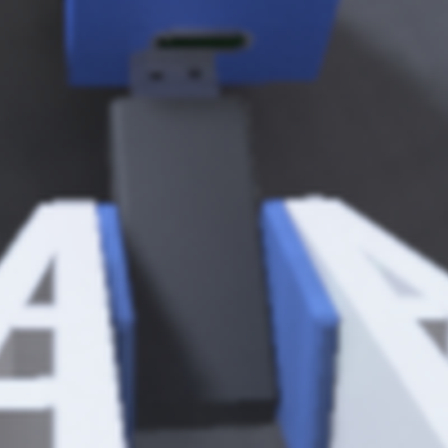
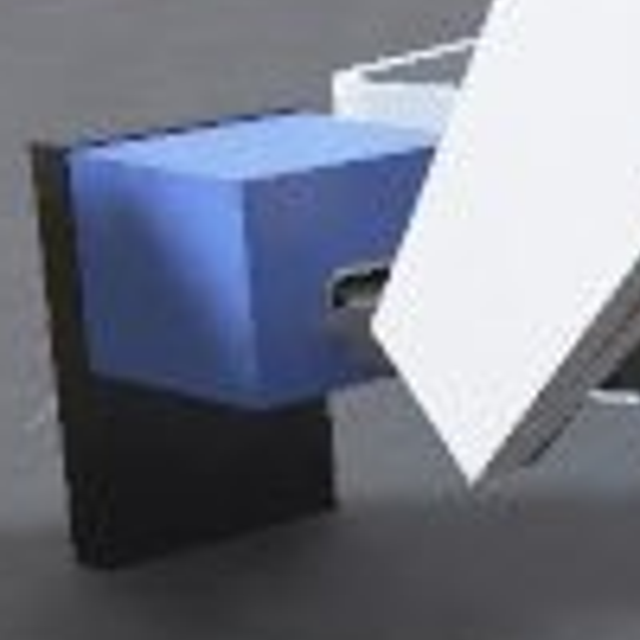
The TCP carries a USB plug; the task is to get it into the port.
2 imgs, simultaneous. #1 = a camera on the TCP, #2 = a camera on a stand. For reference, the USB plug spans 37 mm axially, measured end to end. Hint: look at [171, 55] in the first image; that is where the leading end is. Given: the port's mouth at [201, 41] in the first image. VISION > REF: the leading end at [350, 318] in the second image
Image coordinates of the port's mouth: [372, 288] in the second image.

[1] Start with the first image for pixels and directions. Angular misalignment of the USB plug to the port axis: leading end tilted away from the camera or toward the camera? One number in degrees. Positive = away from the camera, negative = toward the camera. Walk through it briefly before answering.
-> If it were straight, the USB plug would be seen about 58° from end-on
It's seen about 53° from end-on
Its back end leans 58 - 53 = 5° toward the camera, so its leading end points away from the camera
Answer: 5

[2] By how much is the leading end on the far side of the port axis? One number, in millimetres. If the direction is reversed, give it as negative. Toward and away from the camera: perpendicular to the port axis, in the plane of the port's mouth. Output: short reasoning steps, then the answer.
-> The first image: leading end at [171, 55], port at [201, 41]
The second image: leading end at [350, 318], port at [372, 288]
Let g be the gap along the axis, d the offset away from the first image's camera, and s the offset to the right in the first image
s ≈ -2.9 mm
In the first image it looks 1.1 mm out along the axis: 0.85 g + 0.53 d + 0.01 s = 1.1
In the second image it looks 2.8 mm across the axis (down is positive): 0.91 d - 0.42 s = 2.8
Solving: g = 0.2 mm, d = 1.7 mm
Answer: 1.7

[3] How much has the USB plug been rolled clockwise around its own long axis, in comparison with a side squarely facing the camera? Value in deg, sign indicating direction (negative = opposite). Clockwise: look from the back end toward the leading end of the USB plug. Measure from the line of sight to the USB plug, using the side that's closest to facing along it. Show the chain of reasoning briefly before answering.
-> Across its leading end, its midline runs from [129, 56] to [213, 54]
Square to the camera, that would run from [129, 59] to [213, 51]
So it's rolled about 7° clockwise
Answer: 7

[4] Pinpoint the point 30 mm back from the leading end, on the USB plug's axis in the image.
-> [196, 336]

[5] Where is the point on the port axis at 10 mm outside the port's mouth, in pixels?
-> [209, 132]

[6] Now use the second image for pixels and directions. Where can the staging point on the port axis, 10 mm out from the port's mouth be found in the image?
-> [454, 304]

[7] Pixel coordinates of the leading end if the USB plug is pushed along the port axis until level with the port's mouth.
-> [348, 318]

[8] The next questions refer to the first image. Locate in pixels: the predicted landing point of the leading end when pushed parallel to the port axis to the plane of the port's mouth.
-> [171, 53]
